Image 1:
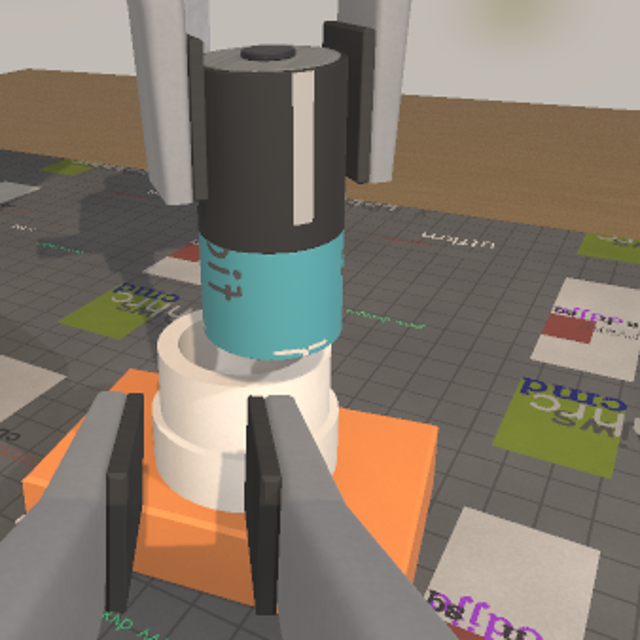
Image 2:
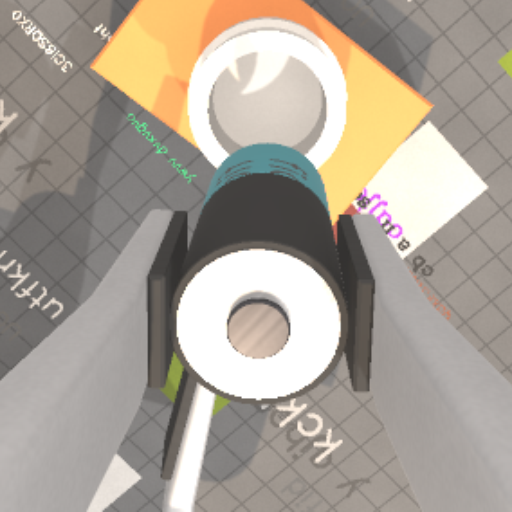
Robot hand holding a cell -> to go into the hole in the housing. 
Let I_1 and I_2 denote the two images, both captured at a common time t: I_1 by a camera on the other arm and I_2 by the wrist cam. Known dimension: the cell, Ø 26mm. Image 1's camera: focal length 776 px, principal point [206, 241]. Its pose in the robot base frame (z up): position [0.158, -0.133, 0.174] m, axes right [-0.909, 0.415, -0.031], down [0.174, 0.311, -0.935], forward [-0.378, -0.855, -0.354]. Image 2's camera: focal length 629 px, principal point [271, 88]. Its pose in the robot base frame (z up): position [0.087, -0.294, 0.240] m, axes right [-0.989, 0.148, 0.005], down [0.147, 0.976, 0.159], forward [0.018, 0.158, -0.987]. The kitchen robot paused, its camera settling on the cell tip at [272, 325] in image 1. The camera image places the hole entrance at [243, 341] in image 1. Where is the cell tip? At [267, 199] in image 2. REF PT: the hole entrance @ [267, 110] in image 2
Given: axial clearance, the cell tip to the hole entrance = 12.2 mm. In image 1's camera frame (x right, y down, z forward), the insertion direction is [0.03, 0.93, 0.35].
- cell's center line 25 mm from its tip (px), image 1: [270, 200]
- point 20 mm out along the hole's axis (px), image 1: [242, 254]
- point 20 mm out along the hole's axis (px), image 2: [267, 129]
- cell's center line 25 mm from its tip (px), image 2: [263, 249]
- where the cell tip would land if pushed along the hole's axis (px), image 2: [267, 182]
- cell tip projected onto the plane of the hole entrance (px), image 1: [272, 381]
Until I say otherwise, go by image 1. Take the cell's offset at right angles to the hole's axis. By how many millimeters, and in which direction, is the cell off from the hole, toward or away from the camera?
16.6 mm toward the camera
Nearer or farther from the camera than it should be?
nearer
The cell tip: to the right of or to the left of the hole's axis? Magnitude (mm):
5.7 mm right
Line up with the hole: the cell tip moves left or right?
left
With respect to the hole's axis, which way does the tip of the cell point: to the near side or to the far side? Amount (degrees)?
2° to the far side
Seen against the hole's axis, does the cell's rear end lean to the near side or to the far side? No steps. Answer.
near side
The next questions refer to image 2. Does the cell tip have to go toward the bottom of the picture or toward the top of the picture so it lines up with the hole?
up
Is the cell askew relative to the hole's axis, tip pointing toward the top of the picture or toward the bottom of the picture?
up
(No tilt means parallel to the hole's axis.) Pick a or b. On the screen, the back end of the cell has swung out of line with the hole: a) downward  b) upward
a
